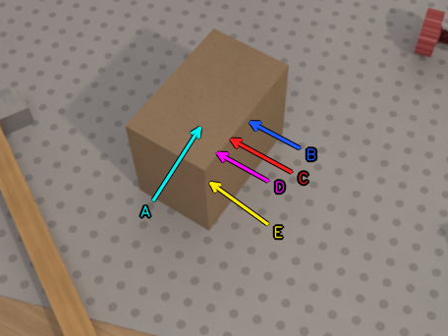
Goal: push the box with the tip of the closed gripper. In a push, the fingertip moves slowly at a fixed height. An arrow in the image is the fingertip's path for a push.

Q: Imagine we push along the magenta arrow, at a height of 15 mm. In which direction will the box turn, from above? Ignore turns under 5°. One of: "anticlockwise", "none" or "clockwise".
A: none
